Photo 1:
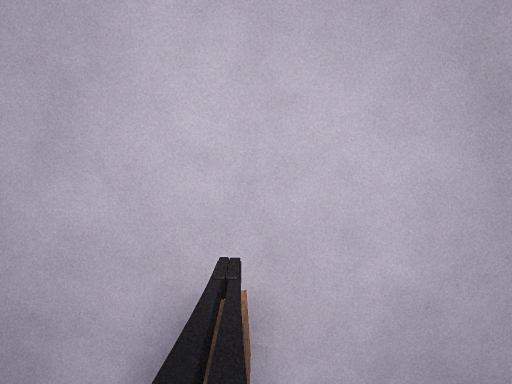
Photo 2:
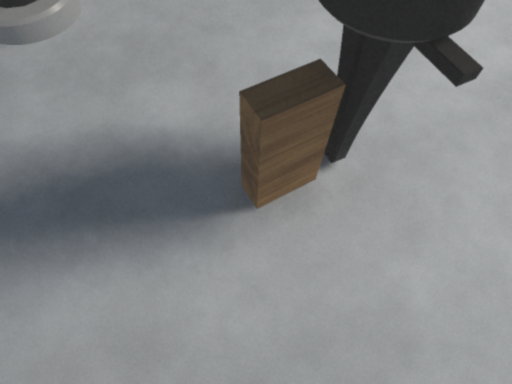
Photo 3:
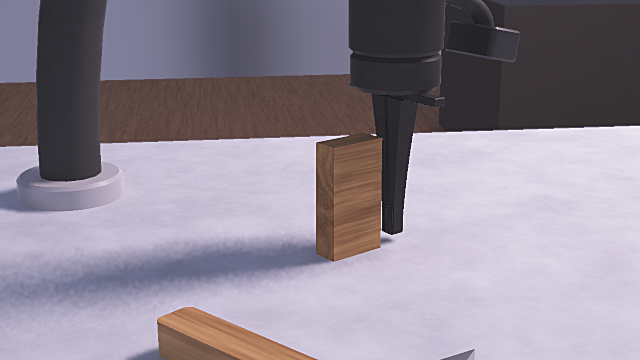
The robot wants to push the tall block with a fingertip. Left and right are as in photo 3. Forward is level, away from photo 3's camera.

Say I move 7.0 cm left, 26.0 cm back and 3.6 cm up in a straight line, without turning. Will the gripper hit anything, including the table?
Yes
